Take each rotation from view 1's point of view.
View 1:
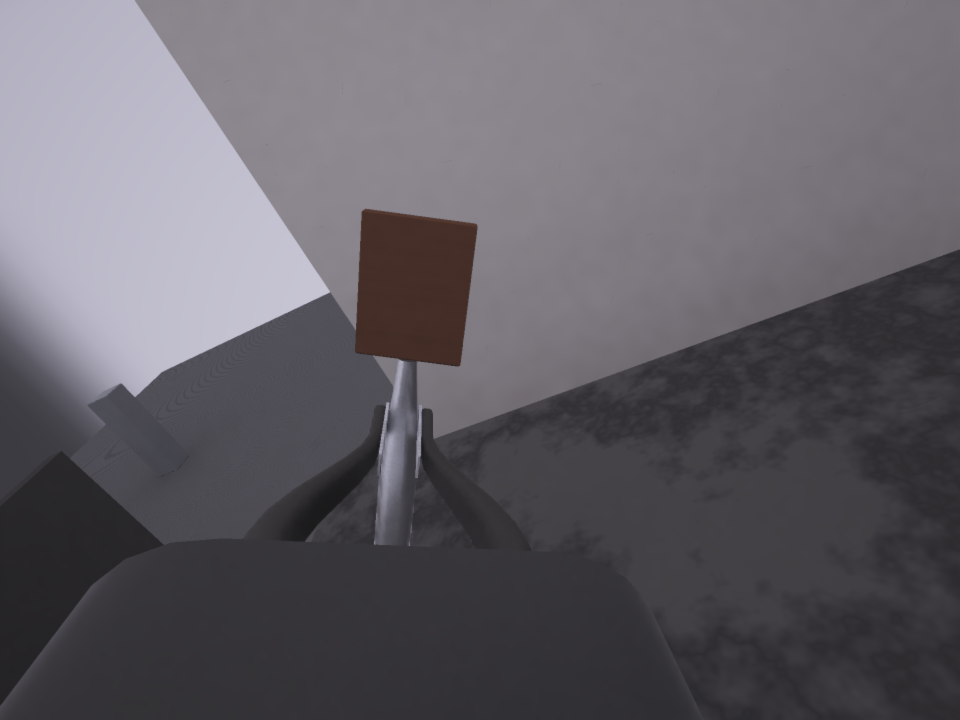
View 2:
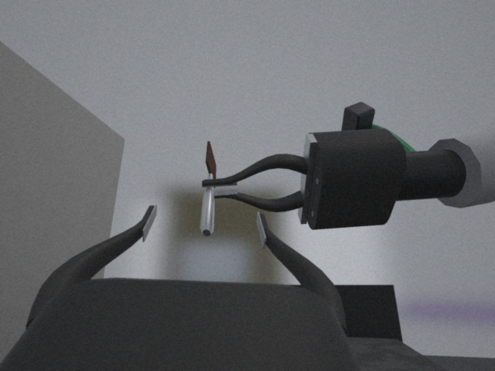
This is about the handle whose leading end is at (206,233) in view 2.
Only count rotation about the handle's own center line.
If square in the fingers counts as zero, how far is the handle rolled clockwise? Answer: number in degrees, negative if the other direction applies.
7
